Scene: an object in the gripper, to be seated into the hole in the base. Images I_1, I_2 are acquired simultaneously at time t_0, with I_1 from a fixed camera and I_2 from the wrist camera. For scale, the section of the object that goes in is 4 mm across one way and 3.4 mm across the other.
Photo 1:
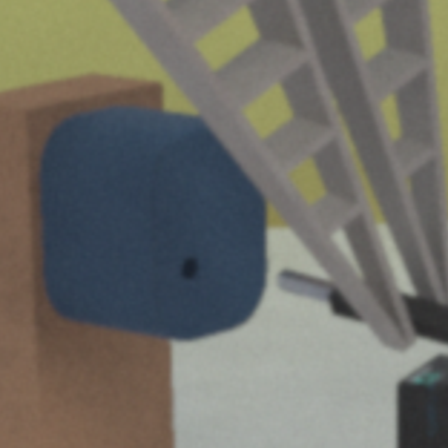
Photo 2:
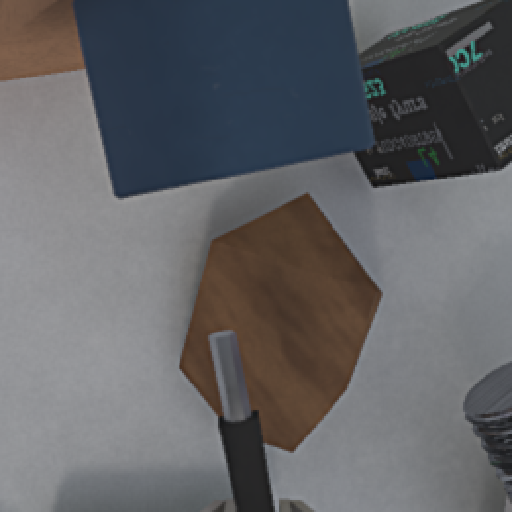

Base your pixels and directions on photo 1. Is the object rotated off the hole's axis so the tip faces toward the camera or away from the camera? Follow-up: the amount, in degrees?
Toward, 3 deg
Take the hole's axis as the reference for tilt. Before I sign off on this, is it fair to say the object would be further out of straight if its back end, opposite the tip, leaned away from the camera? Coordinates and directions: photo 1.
Yes
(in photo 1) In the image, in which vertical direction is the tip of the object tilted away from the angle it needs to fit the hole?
Up
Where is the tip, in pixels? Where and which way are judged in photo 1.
(283, 279)
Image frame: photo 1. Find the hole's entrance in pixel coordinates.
(190, 269)
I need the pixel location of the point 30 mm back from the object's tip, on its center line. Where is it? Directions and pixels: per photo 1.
(421, 317)
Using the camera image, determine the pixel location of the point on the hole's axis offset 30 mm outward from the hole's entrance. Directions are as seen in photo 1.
(319, 291)
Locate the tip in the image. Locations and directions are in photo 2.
(222, 333)
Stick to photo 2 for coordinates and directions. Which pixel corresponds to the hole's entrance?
(185, 185)
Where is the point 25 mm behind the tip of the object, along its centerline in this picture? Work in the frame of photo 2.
(253, 496)
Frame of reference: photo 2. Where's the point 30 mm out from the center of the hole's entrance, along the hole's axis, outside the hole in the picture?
(228, 392)
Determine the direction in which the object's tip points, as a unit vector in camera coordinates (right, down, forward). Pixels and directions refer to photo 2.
[-0.17, -0.95, -0.25]
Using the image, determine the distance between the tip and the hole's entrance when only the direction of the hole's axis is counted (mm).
21.4 mm
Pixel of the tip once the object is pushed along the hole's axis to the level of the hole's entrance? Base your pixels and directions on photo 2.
(191, 184)
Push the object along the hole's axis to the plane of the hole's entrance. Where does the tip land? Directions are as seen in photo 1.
(191, 263)
